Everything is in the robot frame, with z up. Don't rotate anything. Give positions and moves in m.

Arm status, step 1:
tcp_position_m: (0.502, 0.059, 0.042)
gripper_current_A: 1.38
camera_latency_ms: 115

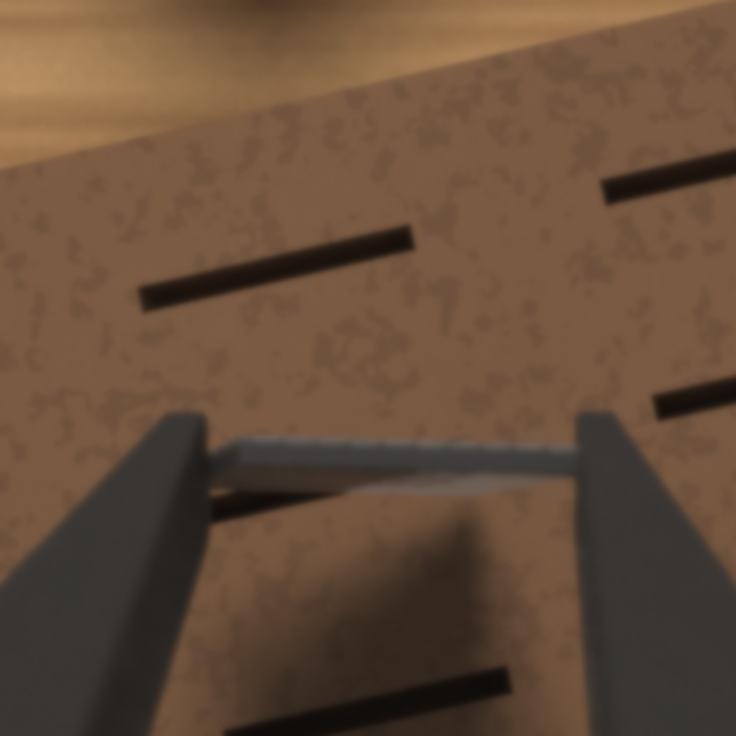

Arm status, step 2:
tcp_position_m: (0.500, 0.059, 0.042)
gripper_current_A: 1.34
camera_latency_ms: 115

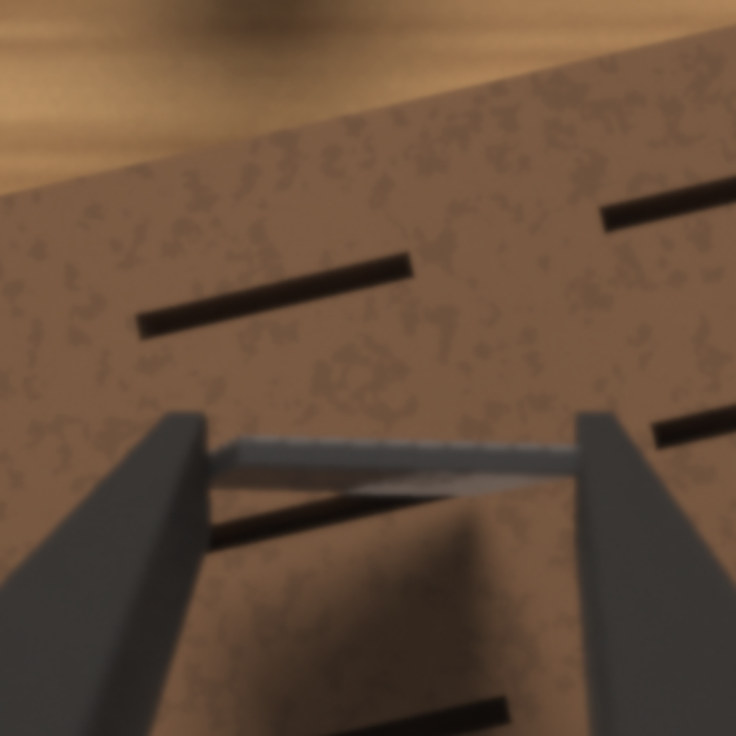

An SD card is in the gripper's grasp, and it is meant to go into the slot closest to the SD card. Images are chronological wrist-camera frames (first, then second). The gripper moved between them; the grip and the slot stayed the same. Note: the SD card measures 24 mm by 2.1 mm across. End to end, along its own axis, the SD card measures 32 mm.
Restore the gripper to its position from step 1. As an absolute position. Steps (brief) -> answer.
Now at (0.500, 0.059, 0.042)
Move by (0.002, 0.000, 0.000)
x: 0.500 + 0.002 = 0.502
y: 0.059 + 0.000 = 0.059
z: 0.042 + 0.000 = 0.042
So: (0.502, 0.059, 0.042)
